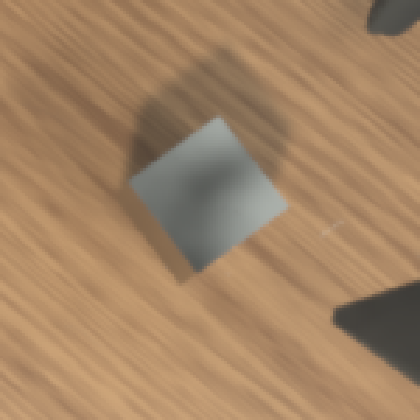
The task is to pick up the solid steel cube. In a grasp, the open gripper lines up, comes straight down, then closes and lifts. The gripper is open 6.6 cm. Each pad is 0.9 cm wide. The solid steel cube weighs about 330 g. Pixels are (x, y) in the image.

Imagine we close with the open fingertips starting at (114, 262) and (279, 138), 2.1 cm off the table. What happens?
It's held firmly, and lifts cleanly.
